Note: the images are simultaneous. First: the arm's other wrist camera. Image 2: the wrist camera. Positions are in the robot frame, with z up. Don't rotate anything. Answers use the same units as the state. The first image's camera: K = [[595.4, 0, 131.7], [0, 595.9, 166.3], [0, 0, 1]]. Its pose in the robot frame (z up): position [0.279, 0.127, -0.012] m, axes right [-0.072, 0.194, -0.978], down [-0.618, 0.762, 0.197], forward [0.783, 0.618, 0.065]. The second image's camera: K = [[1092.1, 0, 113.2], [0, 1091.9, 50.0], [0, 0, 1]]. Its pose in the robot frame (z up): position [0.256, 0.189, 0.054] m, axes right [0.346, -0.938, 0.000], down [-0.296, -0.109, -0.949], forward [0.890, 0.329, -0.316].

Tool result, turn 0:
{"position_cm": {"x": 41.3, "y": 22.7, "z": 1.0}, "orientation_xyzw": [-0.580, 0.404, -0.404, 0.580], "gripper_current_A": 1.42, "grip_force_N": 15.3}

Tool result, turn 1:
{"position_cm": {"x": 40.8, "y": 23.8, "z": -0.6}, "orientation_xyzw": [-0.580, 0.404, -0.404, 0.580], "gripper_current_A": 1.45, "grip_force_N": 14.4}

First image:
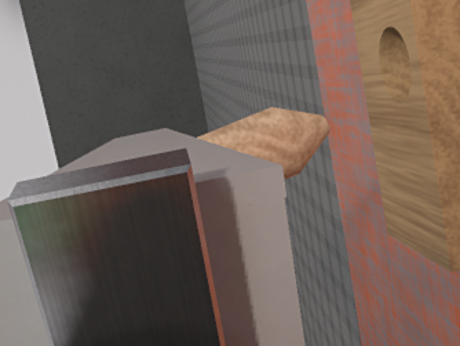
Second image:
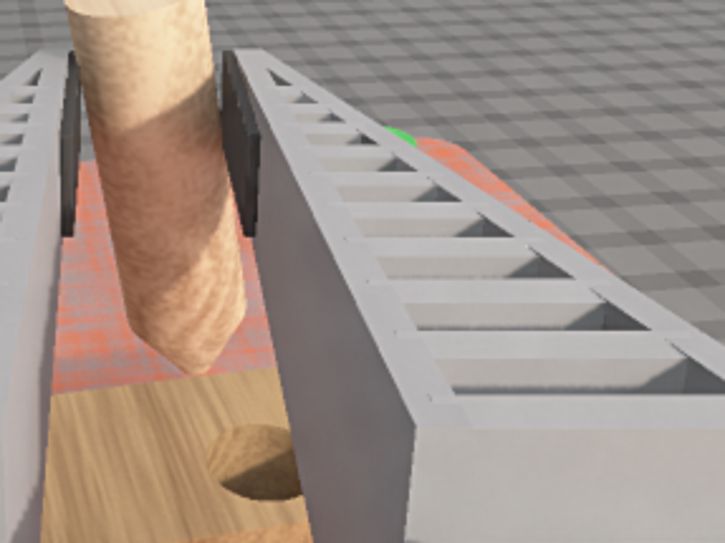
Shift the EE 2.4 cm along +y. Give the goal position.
{"x": 40.8, "y": 26.2, "z": -0.6}

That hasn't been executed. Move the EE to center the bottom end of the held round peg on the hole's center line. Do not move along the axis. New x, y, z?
{"x": 41.3, "y": 22.6, "z": -0.6}

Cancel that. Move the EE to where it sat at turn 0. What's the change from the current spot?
{"x": 0.5, "y": -1.1, "z": 1.6}
